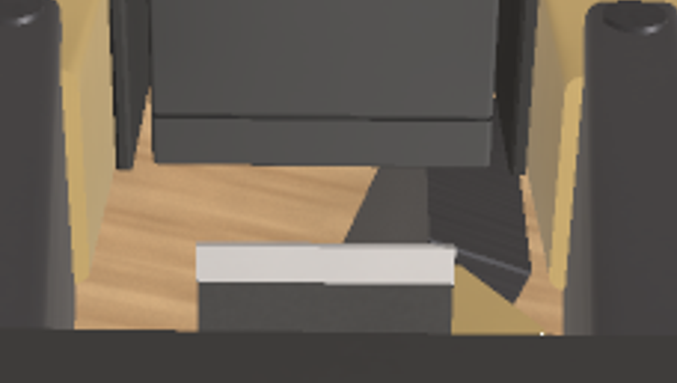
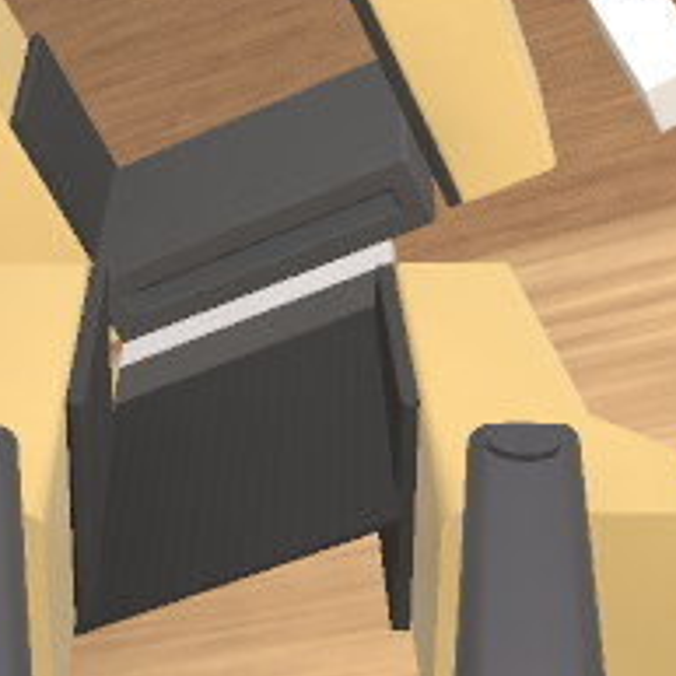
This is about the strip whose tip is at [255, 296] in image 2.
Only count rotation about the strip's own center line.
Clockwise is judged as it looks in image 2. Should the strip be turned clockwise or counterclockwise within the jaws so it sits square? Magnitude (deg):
25° clockwise

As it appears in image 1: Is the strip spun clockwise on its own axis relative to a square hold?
Yes
